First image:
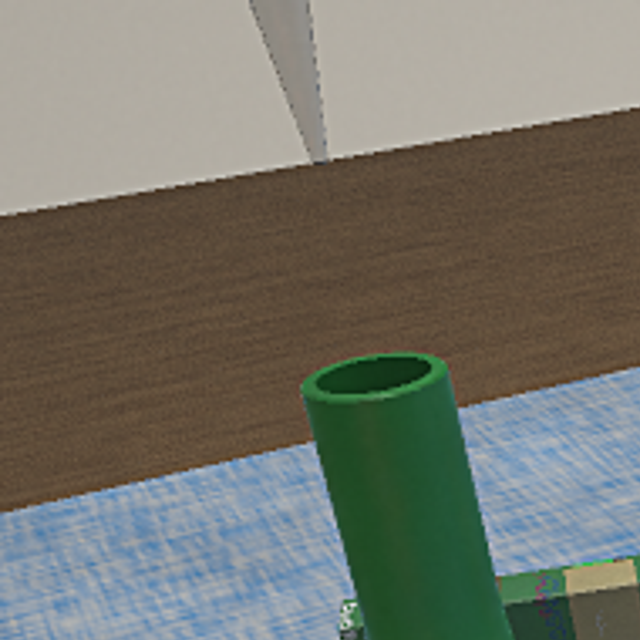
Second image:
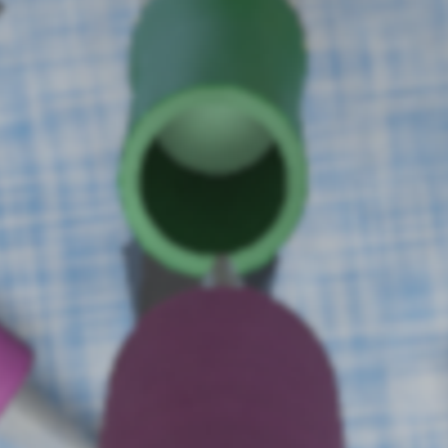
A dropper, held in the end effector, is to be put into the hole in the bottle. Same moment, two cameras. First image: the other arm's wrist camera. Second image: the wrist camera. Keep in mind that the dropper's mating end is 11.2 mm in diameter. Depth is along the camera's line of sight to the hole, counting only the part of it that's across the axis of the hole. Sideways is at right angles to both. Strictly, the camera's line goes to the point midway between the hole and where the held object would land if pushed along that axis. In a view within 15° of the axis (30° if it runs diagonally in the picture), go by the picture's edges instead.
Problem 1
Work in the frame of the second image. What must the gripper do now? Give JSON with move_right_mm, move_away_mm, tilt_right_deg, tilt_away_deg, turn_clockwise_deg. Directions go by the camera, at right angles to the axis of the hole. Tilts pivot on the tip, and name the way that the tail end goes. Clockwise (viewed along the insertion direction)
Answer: {"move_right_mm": -1.2, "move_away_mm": 0.1, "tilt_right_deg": 0, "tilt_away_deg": 0, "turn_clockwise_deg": 0}
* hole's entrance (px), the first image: (373,375)
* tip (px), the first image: (320,163)
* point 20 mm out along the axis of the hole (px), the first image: (341,242)
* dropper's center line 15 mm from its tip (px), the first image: (292,53)
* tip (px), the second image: (222,267)
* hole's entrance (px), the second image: (213,181)
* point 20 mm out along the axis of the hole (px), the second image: (211,234)
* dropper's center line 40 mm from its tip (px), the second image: (222,417)
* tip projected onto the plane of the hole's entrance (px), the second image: (224,181)
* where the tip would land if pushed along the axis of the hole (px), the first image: (372,372)

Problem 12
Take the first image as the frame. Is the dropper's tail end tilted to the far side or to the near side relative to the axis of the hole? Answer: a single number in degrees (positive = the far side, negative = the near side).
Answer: 0
